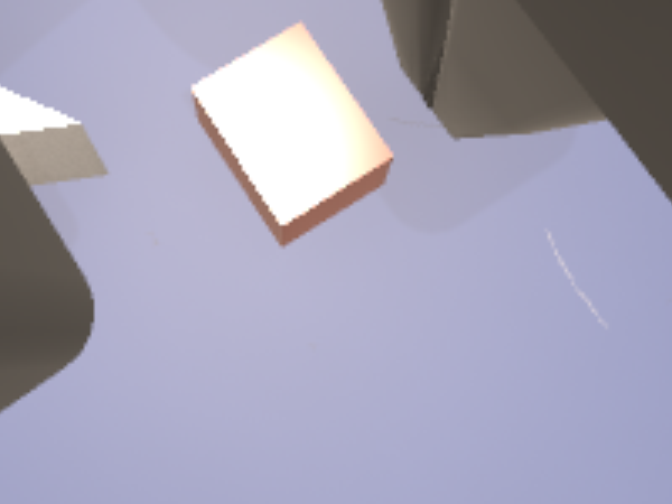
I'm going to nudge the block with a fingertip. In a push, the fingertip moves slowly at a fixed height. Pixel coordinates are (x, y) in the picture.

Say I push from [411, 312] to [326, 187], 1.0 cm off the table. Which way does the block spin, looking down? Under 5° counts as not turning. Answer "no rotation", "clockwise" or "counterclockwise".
no rotation
